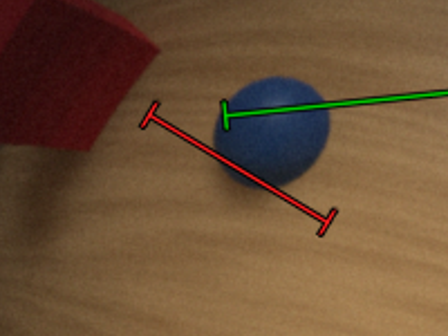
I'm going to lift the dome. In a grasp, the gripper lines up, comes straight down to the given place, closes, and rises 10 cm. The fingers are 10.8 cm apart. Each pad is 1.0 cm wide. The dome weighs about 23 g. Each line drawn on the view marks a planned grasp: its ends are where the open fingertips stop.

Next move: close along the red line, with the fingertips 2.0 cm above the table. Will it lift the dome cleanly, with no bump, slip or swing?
No.
